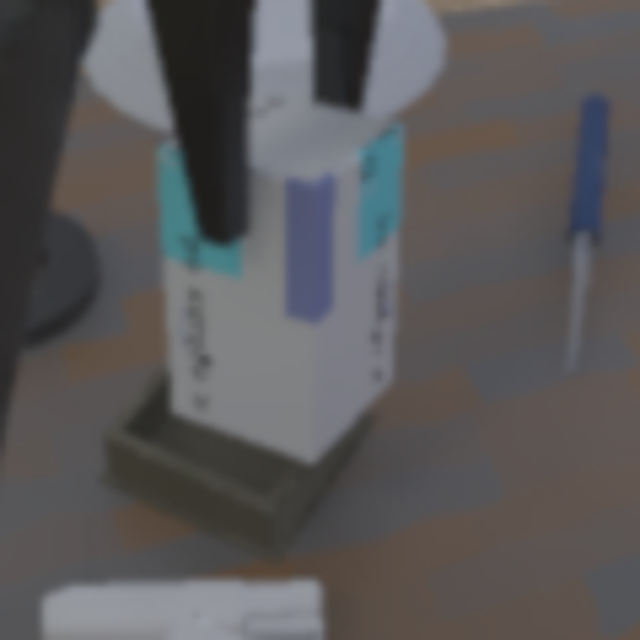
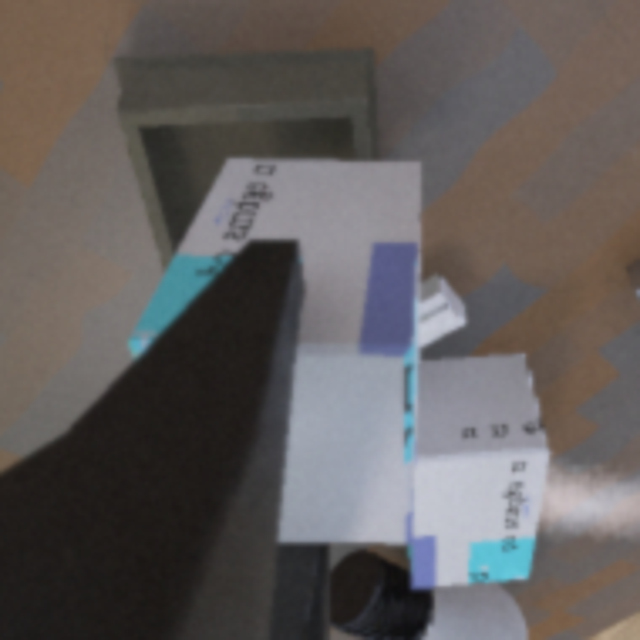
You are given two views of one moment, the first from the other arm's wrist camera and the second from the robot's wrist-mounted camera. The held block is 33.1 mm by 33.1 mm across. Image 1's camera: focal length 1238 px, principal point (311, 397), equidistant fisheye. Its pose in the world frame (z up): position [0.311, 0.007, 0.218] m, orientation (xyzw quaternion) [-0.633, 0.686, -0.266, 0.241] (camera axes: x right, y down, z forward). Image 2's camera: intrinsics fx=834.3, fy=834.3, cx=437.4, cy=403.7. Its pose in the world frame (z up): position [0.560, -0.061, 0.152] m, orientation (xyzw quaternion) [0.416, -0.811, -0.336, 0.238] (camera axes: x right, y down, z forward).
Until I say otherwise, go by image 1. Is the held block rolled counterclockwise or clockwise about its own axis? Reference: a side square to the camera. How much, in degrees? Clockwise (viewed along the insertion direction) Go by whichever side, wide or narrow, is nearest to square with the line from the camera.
Clockwise, 31°

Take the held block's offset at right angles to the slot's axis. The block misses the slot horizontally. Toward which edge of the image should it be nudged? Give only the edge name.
left

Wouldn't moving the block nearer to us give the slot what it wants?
No

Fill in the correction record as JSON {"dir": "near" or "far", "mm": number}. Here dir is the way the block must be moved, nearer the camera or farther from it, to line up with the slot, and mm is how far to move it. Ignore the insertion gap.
{"dir": "far", "mm": 8}

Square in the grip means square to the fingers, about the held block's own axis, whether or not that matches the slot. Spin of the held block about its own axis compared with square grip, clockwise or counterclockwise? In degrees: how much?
Clockwise, 1°

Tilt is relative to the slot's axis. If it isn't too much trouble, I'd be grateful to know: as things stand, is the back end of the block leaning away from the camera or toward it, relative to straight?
Away

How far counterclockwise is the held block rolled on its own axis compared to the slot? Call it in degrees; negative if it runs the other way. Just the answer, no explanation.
-1
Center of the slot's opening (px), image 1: (237, 405)
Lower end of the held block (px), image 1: (284, 399)
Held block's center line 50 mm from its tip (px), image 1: (283, 181)
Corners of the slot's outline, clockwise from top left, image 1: (210, 325), (351, 381), (268, 497), (120, 430)
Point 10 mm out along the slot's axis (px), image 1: (235, 374)
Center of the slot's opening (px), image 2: (261, 210)
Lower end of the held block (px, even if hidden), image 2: (330, 245)
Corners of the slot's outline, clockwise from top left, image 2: (137, 126), (352, 116), (363, 279), (184, 290)
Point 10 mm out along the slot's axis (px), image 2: (259, 242)
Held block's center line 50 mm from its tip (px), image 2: (293, 409)
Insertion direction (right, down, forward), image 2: [-0.11, -0.74, 0.66]
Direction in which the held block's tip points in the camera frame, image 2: [0.00, -0.60, 0.80]
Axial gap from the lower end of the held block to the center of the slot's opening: 10 mm
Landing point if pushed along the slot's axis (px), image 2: (329, 213)
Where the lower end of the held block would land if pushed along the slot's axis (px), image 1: (284, 431)

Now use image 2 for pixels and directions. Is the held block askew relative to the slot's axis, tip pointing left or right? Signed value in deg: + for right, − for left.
7
